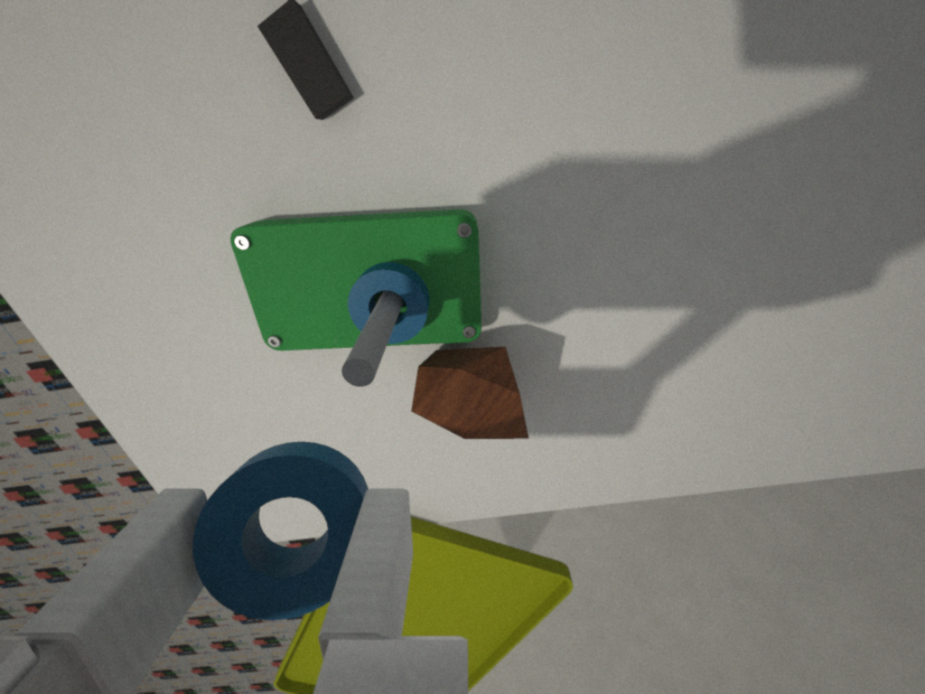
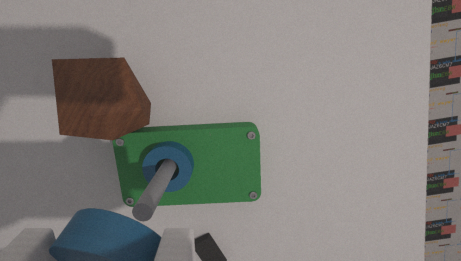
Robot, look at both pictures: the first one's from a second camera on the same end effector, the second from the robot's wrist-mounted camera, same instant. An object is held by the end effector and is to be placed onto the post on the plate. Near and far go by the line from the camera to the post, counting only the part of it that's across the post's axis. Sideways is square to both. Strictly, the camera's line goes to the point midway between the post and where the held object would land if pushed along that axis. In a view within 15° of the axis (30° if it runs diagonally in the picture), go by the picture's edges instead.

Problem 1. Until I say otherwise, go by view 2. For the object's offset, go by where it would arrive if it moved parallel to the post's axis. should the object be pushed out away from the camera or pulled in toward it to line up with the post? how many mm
pushed out away from the camera, 15.1 mm
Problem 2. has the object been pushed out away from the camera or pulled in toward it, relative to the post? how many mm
pulled in toward the camera, 15.1 mm
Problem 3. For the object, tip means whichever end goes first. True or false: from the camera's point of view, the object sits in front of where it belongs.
True
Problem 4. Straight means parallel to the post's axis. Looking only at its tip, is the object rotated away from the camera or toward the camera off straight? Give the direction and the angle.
Toward the camera, 30°
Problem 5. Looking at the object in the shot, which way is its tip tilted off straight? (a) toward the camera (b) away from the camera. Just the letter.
a
